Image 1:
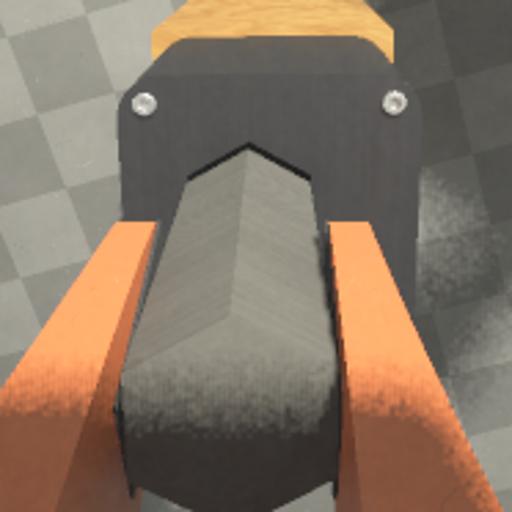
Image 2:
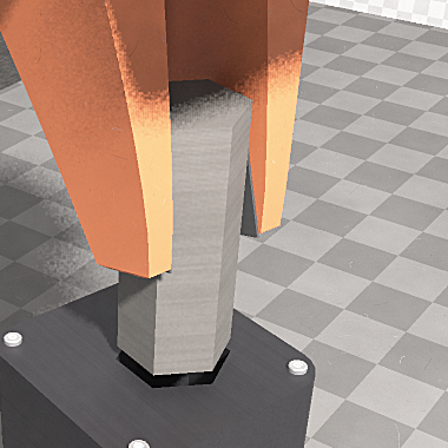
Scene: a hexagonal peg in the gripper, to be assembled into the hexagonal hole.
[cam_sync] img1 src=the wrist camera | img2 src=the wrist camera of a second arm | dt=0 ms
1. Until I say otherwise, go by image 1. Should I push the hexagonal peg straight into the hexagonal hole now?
Yes. It's lined up and straight, so slide it straight in.

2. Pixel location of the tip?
(248, 216)

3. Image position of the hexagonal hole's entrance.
(249, 208)

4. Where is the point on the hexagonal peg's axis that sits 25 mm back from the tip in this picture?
(243, 278)

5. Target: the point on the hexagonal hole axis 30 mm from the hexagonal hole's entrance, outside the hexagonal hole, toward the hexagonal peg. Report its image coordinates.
(240, 285)

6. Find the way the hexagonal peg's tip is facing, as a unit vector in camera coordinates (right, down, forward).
[-0.02, -0.22, 0.98]

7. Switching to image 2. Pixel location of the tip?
(174, 342)

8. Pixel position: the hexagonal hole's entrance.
(173, 354)

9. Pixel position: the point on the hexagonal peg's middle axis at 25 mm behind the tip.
(179, 250)

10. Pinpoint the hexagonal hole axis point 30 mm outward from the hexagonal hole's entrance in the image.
(179, 243)

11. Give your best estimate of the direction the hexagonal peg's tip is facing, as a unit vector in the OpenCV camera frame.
[0.02, 0.80, 0.60]

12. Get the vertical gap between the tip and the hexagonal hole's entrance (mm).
3.7

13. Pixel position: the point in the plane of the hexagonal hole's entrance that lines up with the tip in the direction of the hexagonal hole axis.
(173, 354)

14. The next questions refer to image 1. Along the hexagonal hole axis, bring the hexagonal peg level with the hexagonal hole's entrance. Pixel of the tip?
(249, 208)
